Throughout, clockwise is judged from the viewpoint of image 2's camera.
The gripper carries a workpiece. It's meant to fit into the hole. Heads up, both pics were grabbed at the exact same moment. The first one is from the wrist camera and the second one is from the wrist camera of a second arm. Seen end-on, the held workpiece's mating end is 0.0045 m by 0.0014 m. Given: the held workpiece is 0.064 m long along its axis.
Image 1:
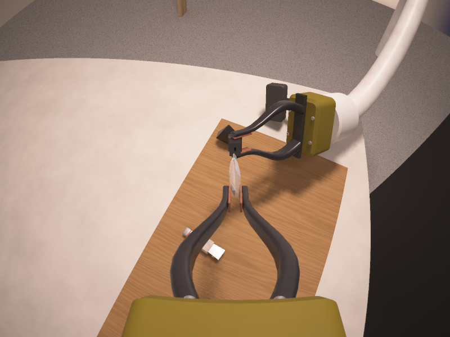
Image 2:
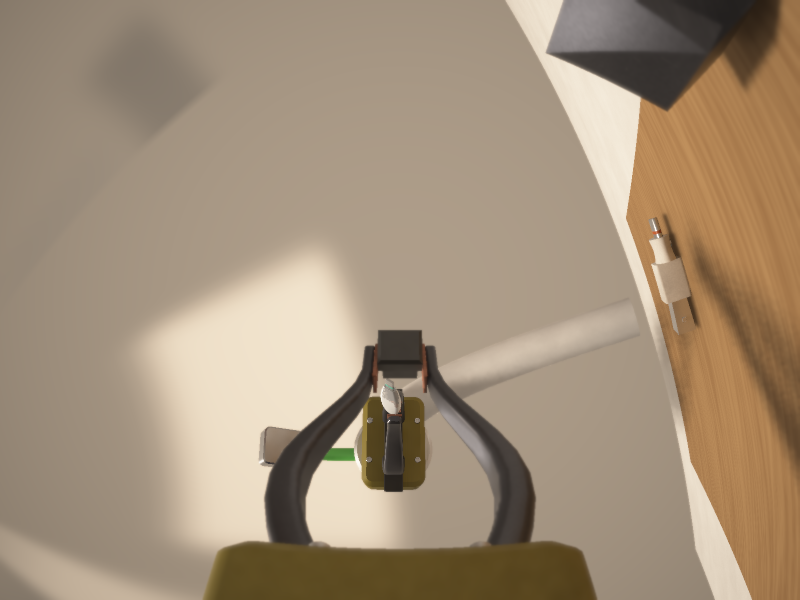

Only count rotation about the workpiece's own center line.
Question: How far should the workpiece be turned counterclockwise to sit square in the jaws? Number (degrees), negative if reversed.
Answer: +32
